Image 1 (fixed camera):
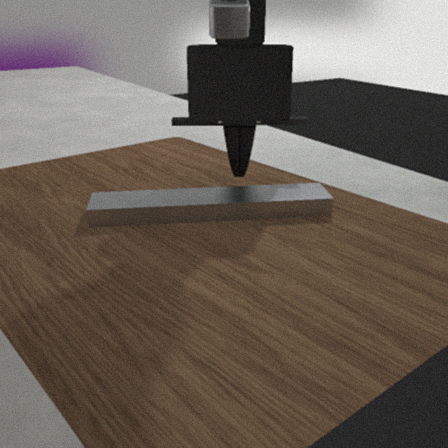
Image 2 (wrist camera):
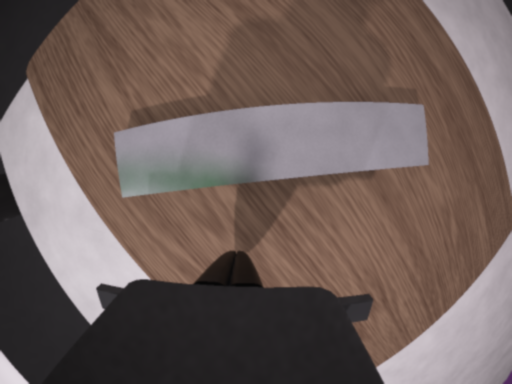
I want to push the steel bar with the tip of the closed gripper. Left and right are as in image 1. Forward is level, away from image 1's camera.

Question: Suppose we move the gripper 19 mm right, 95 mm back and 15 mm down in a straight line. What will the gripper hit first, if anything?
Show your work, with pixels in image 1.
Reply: Path of the gripper's tip: (238, 175) to (265, 230)
Height above the table: 9 mm to -6 mm
After 39 mm, a finger hits the steel bar at (255, 185).
Answer: The steel bar
